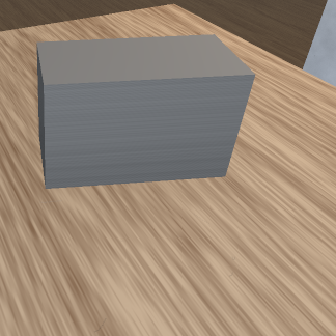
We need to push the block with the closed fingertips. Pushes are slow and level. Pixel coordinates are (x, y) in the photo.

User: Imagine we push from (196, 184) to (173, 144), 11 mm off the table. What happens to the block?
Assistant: It slides, and turns counterclockwise by about 25° (seen from above).
